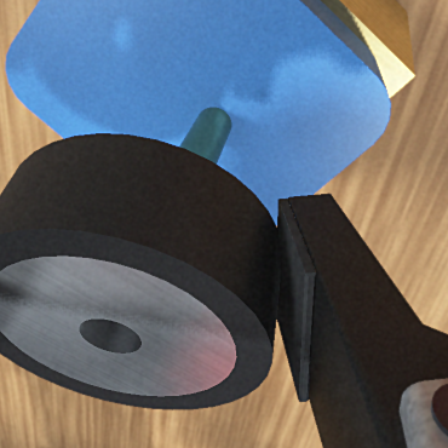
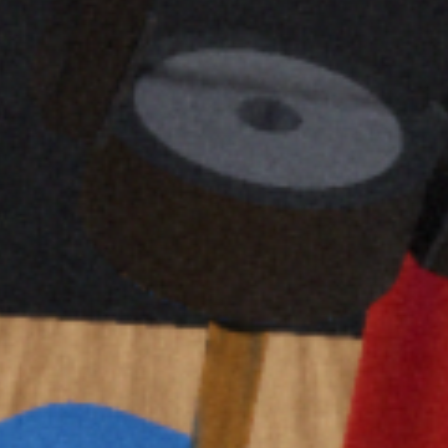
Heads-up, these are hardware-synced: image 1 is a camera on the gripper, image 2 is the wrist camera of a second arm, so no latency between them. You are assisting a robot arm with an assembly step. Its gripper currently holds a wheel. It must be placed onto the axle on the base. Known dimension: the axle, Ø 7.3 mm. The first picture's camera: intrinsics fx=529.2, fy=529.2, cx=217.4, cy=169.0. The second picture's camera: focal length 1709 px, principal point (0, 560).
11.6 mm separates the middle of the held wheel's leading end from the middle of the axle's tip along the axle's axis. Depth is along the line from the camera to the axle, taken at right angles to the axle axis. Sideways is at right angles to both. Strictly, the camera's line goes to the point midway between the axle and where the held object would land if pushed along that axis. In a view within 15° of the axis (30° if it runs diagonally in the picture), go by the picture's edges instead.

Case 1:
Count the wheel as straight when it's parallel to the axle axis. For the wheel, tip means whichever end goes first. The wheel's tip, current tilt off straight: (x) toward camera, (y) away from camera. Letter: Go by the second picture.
y

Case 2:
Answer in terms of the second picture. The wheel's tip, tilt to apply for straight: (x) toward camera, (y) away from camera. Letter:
x

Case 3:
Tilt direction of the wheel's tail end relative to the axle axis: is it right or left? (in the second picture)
Right

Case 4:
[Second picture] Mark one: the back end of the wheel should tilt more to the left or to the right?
left

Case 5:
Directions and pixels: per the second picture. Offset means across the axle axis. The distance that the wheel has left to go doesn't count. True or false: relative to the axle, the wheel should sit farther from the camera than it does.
True

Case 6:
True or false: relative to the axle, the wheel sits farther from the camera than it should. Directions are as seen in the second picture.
False
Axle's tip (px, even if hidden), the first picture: (180, 189)
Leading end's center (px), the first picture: (144, 237)
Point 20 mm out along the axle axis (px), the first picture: (141, 264)
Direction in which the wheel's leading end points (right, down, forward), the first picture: [0.17, -0.67, 0.72]
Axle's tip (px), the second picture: (239, 324)
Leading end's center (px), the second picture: (239, 232)
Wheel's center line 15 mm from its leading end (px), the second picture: (267, 116)
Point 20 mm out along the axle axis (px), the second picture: (268, 158)
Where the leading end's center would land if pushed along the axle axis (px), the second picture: (223, 327)
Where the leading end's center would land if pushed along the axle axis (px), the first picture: (166, 197)

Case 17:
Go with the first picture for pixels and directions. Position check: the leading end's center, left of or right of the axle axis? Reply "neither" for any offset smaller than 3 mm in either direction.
neither

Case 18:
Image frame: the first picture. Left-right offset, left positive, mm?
1.3 mm
